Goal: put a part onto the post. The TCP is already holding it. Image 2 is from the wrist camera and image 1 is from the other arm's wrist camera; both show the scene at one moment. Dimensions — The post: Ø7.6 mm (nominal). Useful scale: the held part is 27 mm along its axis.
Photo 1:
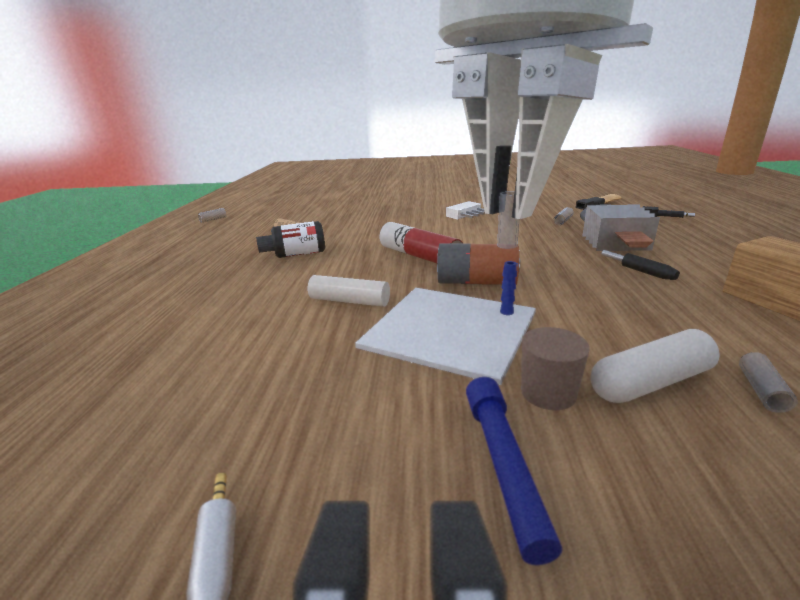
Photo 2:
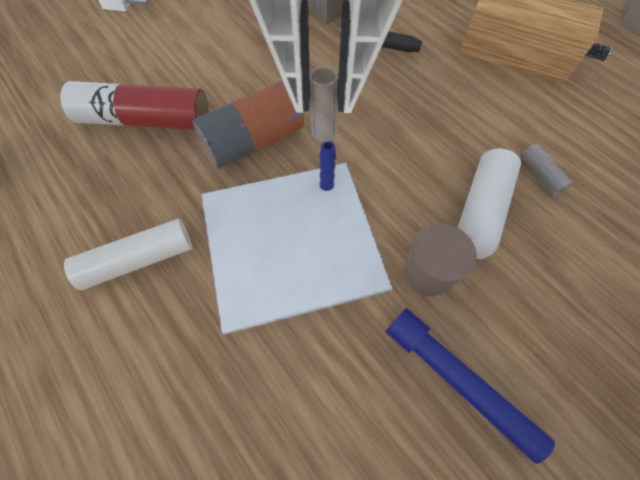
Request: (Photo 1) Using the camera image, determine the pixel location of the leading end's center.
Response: (507, 246)
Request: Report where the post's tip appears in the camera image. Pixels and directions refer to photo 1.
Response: (510, 263)
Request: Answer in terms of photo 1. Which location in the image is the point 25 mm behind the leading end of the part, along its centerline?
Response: (510, 196)
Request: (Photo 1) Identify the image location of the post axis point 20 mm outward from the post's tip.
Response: (513, 225)
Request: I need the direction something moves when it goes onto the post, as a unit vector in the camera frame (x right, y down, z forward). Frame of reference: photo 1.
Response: [0.05, 0.89, 0.45]
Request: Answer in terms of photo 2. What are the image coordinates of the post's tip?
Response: (328, 145)
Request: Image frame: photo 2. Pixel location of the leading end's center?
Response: (324, 132)
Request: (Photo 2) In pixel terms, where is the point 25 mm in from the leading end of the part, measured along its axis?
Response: (323, 79)
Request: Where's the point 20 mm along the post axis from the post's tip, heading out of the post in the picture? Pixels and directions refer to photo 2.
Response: (329, 110)
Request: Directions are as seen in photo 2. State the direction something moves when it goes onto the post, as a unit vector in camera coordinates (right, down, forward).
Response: [0.00, 0.44, 0.90]
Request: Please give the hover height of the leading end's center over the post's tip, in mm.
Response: 9 mm
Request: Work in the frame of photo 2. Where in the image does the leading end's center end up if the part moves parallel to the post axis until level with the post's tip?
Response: (324, 148)
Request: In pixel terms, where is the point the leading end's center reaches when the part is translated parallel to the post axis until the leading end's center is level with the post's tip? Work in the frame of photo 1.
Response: (506, 263)
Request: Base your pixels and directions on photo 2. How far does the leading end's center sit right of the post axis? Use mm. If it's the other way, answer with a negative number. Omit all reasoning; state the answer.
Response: -2
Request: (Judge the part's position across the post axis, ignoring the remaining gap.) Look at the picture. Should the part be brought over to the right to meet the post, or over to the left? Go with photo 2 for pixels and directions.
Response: right
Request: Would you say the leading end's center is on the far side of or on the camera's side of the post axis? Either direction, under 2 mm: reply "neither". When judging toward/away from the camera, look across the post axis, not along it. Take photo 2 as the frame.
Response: neither
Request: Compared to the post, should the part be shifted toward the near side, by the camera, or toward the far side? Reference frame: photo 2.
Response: Toward the far side, 1 mm.
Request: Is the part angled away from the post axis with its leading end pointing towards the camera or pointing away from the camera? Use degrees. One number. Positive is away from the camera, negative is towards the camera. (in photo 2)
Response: -2
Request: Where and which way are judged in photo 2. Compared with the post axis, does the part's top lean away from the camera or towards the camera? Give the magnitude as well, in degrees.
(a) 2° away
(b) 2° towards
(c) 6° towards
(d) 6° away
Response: a
